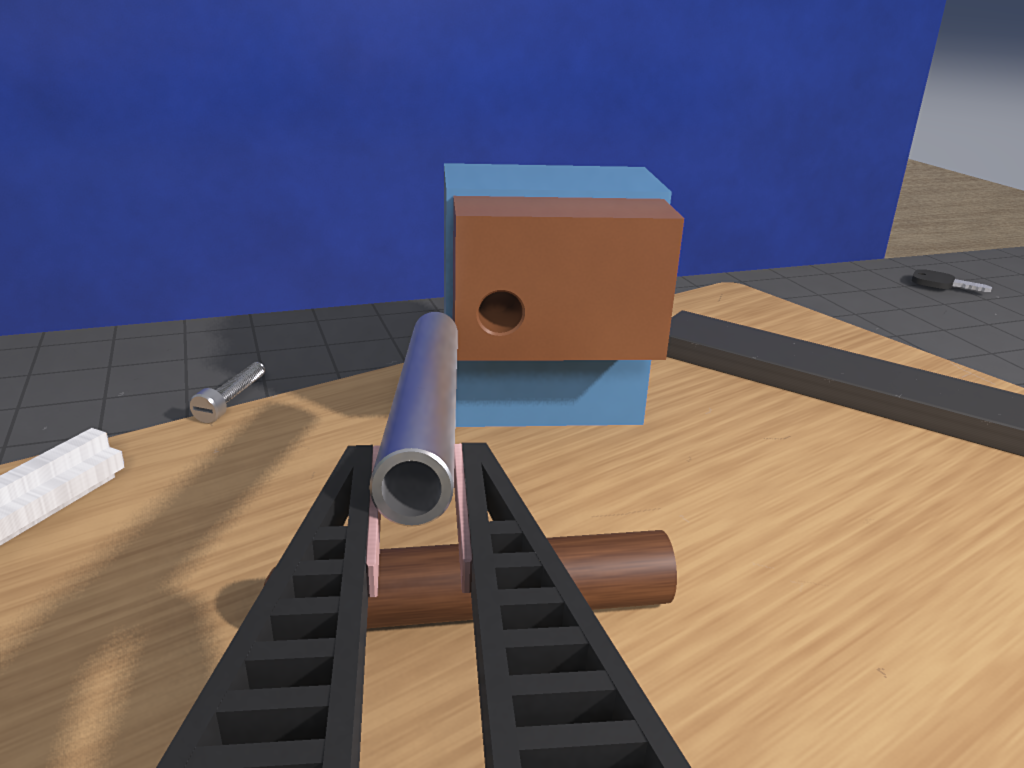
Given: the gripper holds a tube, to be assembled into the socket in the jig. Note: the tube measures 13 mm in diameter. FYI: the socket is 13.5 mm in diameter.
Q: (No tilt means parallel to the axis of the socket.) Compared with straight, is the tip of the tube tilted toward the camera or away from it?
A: The tip is tilted 12° away from the camera.
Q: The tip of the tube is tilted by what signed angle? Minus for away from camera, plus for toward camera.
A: -12°
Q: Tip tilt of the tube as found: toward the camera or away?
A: As found, the tip is tilted 12° away from the camera.
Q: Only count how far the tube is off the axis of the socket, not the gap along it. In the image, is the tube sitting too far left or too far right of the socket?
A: Left
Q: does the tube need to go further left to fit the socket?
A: no
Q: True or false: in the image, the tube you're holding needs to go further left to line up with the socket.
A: False
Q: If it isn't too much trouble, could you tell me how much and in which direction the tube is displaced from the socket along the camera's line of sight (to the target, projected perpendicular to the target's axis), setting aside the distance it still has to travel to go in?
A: 1.3 mm away from the camera
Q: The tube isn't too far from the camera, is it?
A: Yes, it is.
